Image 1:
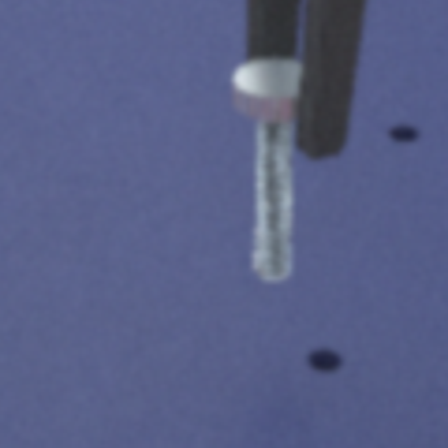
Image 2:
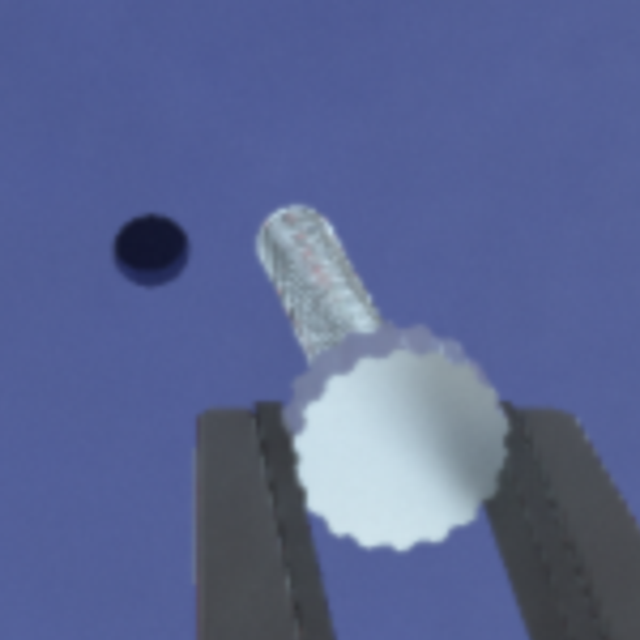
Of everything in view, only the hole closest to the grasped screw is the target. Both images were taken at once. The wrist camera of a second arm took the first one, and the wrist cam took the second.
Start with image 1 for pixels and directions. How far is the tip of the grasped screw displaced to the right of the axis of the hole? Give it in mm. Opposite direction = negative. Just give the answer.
-6.8
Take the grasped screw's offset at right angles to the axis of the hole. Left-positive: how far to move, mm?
-6.8 mm
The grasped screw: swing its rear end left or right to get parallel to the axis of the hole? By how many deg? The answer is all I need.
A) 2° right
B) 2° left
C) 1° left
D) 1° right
A
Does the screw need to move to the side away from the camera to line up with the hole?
No
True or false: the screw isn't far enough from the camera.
False
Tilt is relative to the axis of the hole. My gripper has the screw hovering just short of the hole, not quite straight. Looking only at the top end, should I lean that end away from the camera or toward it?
Toward the camera.
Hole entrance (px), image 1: (325, 360)
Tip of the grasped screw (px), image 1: (272, 273)
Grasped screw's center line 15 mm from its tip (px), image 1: (274, 163)
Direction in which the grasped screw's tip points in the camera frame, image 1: [0.01, 0.86, 0.51]
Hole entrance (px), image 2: (151, 250)
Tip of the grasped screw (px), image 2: (294, 240)
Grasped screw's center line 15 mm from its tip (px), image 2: (351, 352)
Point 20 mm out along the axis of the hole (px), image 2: (174, 391)
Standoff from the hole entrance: 9.6 mm
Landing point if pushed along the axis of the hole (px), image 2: (276, 180)
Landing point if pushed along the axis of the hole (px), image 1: (269, 336)
